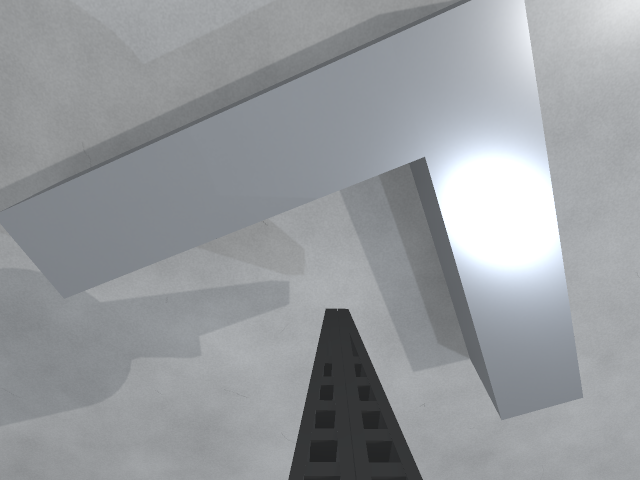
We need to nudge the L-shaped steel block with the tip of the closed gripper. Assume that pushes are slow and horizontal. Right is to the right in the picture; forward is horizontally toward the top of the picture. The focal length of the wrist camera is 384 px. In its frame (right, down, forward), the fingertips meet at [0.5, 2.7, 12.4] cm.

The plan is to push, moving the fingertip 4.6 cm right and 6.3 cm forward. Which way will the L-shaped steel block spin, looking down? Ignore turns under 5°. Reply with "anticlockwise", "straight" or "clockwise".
anticlockwise

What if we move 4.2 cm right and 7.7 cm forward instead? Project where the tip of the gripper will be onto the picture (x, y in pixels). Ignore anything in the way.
[519, 58]

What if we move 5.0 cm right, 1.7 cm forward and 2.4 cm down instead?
[472, 240]

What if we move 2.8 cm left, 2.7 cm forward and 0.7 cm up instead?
[236, 258]
